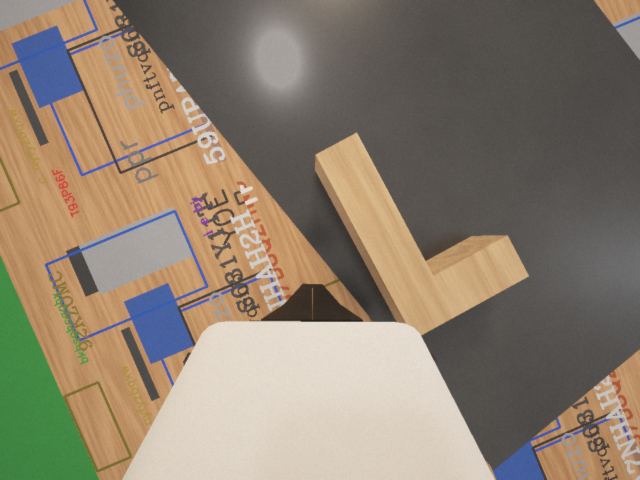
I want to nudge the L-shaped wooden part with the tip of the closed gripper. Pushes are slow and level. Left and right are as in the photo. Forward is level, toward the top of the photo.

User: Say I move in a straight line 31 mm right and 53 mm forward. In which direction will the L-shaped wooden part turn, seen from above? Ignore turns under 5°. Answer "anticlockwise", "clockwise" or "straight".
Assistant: clockwise

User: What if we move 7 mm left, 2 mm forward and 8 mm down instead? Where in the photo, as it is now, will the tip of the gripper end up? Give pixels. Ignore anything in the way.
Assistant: [300, 291]

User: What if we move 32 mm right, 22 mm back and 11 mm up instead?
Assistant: [370, 340]
